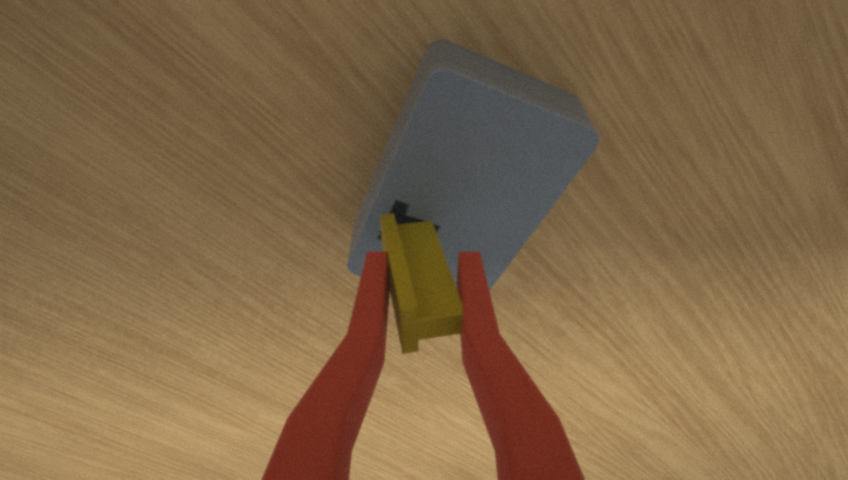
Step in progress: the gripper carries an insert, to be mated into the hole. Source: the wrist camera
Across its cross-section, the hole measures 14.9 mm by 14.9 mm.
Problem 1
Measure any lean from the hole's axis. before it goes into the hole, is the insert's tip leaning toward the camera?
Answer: no
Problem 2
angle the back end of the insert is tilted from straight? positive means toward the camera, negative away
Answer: +6°
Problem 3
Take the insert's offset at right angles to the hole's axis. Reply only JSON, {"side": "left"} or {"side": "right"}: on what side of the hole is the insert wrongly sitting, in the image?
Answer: {"side": "left"}
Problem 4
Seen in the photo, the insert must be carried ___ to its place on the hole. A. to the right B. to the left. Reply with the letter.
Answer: A
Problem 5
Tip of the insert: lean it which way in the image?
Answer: Right
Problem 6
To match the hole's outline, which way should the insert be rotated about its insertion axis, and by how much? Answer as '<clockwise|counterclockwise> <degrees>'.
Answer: clockwise 23
